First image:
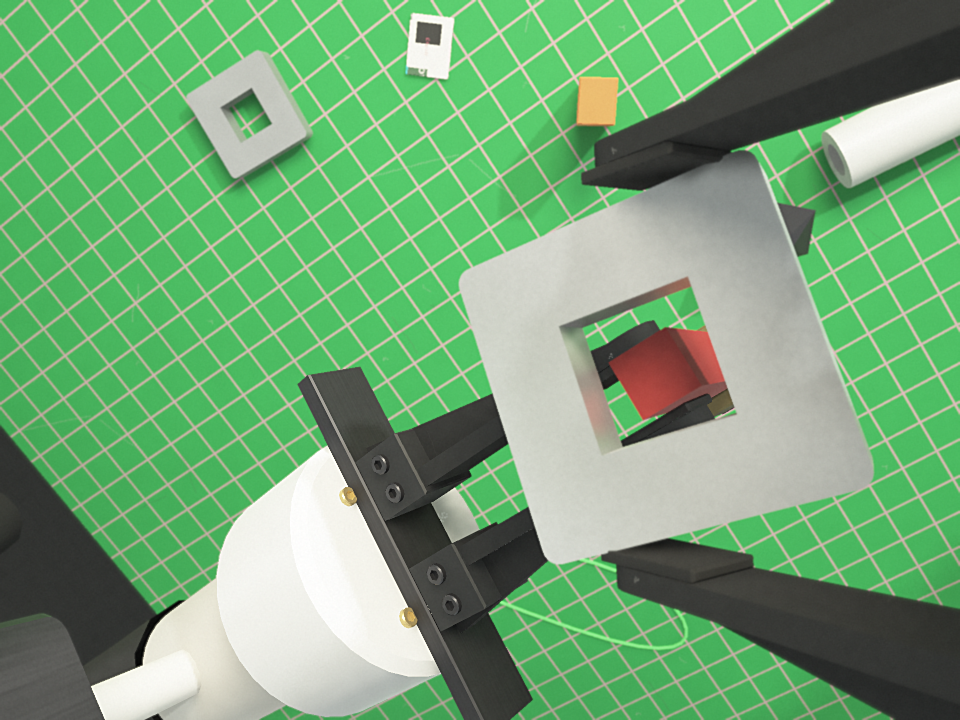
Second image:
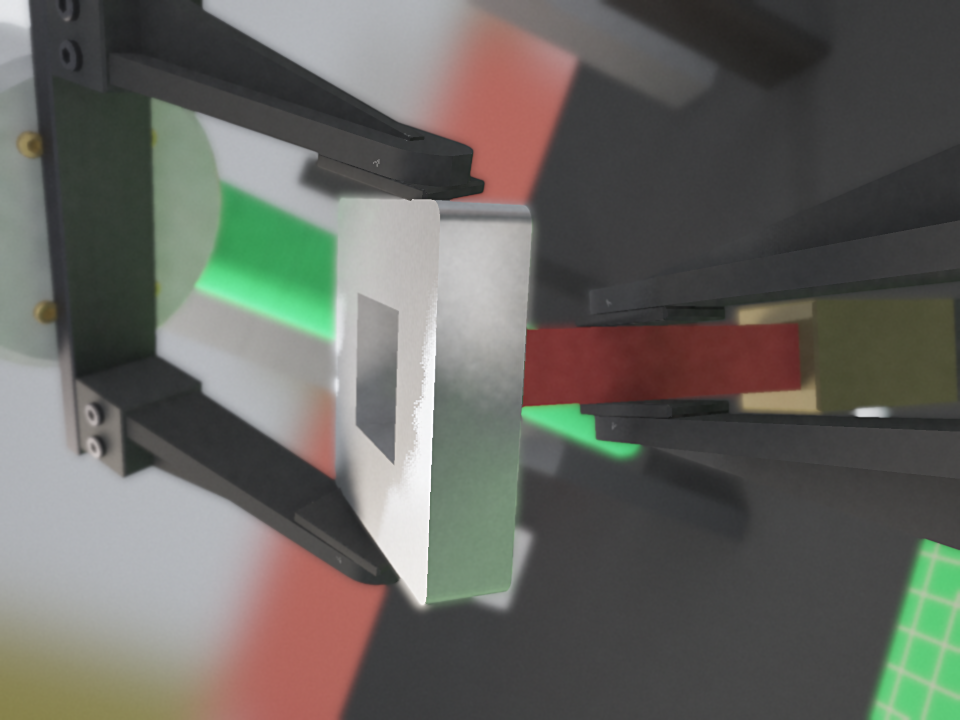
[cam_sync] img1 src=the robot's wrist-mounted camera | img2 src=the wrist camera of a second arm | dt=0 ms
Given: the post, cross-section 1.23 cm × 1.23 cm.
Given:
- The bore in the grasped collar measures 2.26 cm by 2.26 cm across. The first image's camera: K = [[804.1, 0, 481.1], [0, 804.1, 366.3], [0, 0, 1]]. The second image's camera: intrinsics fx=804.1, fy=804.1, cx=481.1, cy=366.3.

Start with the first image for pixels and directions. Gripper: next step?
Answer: Roll the grasped collar 12.5° anticlockwise, as seen from its tail end. Then push it straight on.
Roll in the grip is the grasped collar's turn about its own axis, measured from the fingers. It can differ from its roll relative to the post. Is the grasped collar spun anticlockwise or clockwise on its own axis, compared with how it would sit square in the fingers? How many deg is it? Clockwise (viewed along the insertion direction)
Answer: anticlockwise, 16.1°
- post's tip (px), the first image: x=654, y=373
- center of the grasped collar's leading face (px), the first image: x=661, y=366
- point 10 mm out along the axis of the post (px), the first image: x=639, y=375
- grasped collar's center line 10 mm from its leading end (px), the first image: x=647, y=367
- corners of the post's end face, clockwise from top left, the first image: x=608, y=362, x=665, y=326, x=701, y=385, x=642, y=420
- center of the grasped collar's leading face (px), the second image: x=450, y=370
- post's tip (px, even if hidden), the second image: x=480, y=369
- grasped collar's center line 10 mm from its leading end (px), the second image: x=390, y=373
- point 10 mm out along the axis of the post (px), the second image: x=420, y=372
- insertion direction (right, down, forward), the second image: [0.92, -0.04, 0.39]
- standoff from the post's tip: 4 mm
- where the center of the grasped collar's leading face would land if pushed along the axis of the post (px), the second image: x=473, y=369
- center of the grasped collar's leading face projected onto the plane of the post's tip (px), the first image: x=666, y=366
